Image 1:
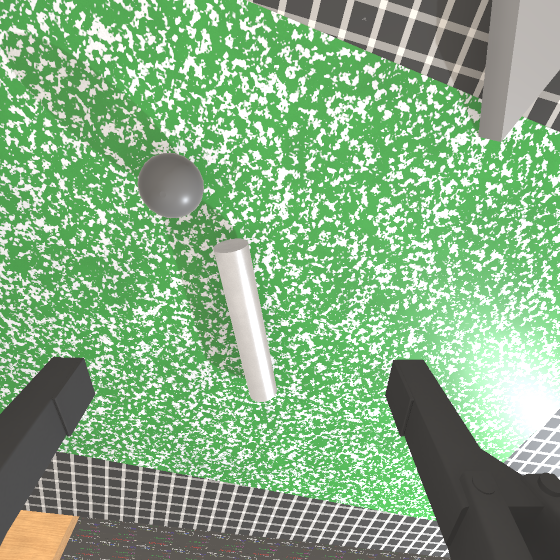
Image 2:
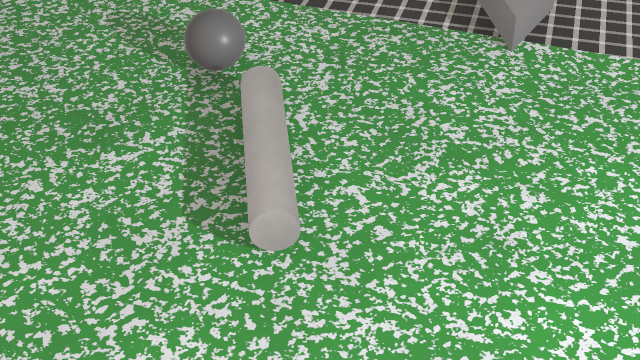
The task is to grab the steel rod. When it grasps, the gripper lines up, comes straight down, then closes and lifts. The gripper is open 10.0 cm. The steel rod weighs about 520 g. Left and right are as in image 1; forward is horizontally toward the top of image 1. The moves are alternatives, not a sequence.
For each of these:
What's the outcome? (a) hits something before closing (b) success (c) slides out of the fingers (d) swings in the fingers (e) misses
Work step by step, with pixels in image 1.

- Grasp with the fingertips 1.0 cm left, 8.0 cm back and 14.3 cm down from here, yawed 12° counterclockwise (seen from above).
Open fingertips: [189, 334] and [310, 313]
Their height above the table: 0.8 cm
Way in: clear.
The fingers overlap it by 1.6 cm from their tips.
Width at the pads: 2.4 cm
Once gripped, the pads press on it head-on.
Weight: about 520 g
Center of mass: [248, 327], 0.0 cm horizontally from the middle of where it's gripped
The pads can hold that.
Answer: b

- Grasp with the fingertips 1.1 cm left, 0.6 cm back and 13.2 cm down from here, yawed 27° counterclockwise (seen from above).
Open fingertips: [179, 273] and [309, 212]
Their height above the table: 1.9 cm
Way in: clear.
The fingers overlap it by 0.6 cm from their tips.
They meet a corner or a slope.
That's too steep for friction to hold.
Answer: c

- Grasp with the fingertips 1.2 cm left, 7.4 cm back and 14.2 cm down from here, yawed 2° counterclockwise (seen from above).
Open fingertips: [183, 319] and [309, 316]
Their height above the table: 0.8 cm
Way in: clear.
The fingers overlap it by 1.6 cm from their tips.
Width at the pads: 2.6 cm
Once gripped, the pads press on it about 5° from head-on.
Weight: about 520 g
Center of mass: [248, 327], 0.7 cm horizontally from the middle of where it's gripped
The pads can hold that.
Answer: b
